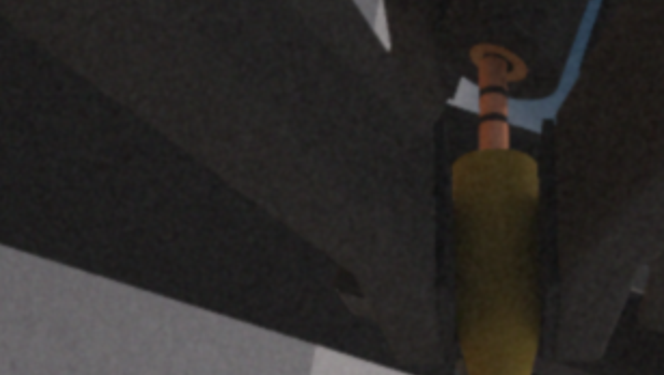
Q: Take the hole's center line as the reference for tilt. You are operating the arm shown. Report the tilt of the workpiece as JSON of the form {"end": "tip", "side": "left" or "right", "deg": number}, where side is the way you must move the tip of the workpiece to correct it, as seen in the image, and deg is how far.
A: {"end": "tip", "side": "right", "deg": 20}

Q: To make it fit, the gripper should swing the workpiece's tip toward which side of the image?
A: Right

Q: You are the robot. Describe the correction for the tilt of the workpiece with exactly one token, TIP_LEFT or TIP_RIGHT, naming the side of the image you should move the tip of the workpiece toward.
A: TIP_RIGHT

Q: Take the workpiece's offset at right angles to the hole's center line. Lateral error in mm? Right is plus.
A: -0.8 mm

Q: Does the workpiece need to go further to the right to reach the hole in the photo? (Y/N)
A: Y
